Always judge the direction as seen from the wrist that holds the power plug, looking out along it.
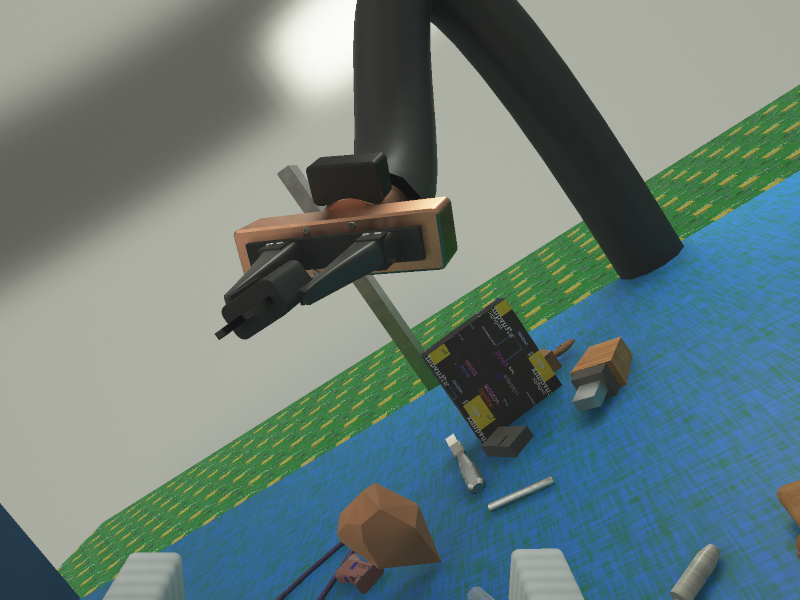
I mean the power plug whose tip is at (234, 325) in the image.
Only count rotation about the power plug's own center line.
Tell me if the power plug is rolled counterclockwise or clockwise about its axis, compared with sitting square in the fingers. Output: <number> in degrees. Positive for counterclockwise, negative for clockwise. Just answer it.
-26.0
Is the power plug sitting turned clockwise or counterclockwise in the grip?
Clockwise
